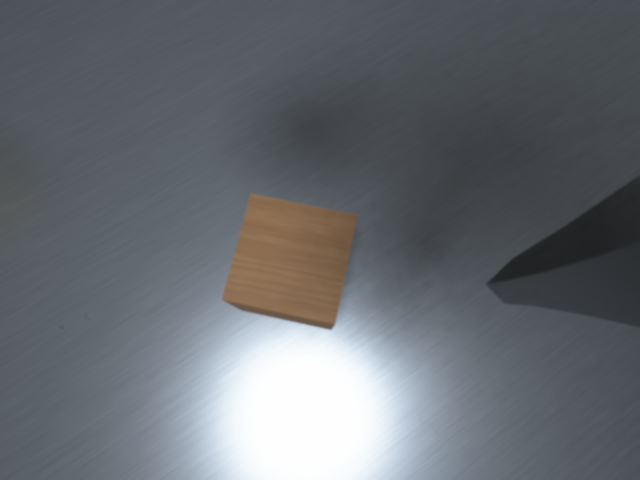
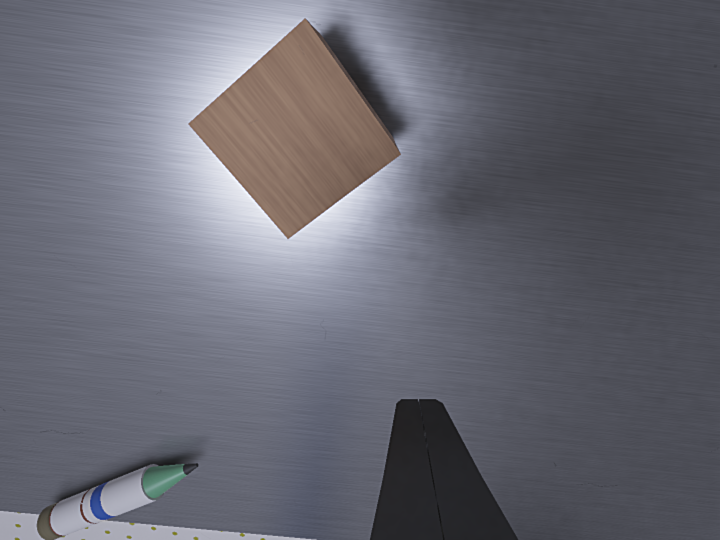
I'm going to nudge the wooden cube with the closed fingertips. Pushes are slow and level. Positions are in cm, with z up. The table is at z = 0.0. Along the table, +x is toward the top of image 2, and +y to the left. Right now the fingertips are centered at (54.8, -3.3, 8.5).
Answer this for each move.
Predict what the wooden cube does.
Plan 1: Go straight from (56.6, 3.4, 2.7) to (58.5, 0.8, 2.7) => It slides along with almost no turn.
